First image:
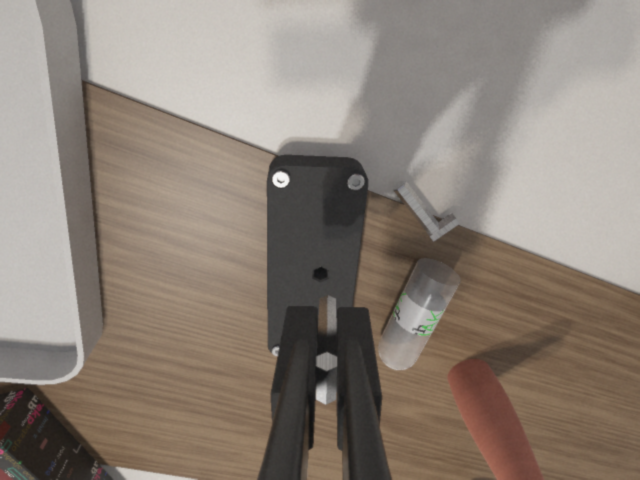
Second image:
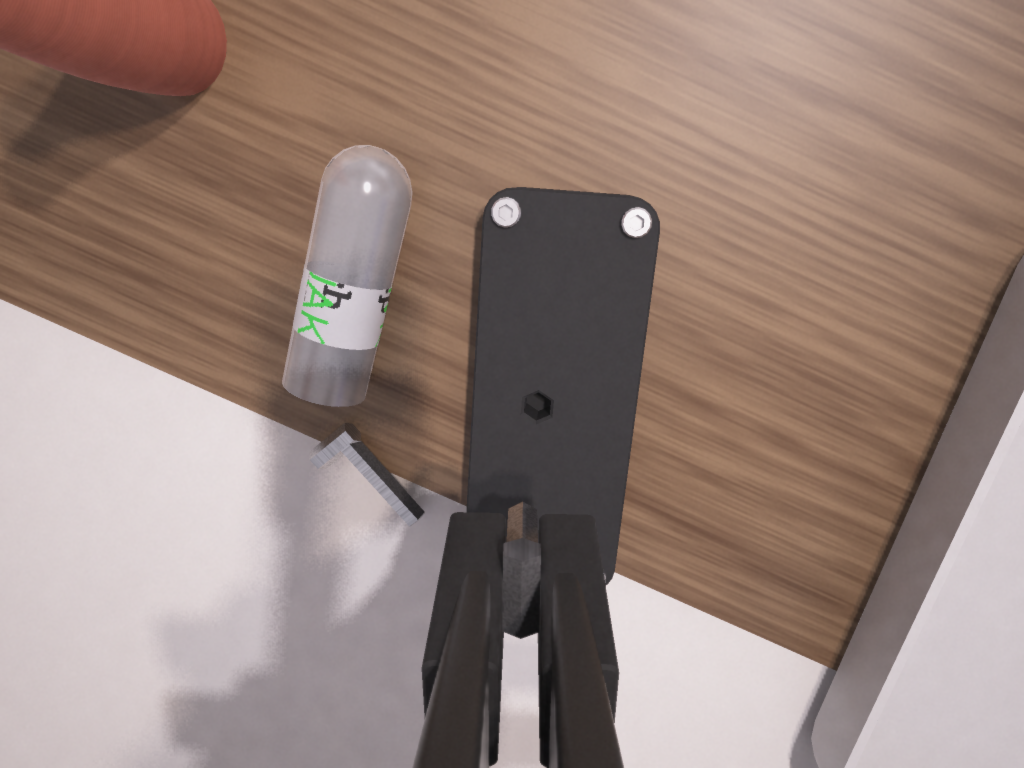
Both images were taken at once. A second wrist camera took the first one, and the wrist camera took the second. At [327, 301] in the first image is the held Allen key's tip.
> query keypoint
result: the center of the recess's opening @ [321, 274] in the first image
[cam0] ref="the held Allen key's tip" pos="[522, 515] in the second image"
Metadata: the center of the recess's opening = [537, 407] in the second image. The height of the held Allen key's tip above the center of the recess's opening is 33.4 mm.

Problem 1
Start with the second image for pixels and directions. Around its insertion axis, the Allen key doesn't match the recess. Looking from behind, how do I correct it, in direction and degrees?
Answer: Clockwise by 3°
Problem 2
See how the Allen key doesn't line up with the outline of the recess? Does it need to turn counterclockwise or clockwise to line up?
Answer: clockwise
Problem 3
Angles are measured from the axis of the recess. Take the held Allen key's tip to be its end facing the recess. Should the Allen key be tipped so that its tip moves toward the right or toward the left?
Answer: Its tip should move toward the right.
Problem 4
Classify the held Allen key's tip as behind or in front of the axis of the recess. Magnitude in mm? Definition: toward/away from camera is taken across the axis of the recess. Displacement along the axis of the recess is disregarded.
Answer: Behind, 12 mm
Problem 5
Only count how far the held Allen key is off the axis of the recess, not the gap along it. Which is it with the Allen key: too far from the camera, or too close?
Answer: Too far from the camera, 12 mm.
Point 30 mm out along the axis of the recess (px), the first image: [326, 320]
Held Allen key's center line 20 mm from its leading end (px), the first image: [327, 343]
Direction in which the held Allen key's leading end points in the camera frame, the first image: [0.02, -0.48, 0.88]
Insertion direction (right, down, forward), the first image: [-0.06, -0.48, 0.87]
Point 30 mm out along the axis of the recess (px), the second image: [526, 455]
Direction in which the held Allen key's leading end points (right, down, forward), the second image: [0.02, -0.30, 0.95]
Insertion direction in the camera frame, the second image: [0.11, -0.29, 0.95]
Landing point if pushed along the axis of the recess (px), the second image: [535, 451]
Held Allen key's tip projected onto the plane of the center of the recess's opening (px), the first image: [321, 252]
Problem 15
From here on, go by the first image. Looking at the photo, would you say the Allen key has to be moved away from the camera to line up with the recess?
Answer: Yes
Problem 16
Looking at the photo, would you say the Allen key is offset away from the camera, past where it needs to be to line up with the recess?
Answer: No
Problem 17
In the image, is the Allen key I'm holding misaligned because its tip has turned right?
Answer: Yes
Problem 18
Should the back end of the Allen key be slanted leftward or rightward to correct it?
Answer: It should be slanted rightward.
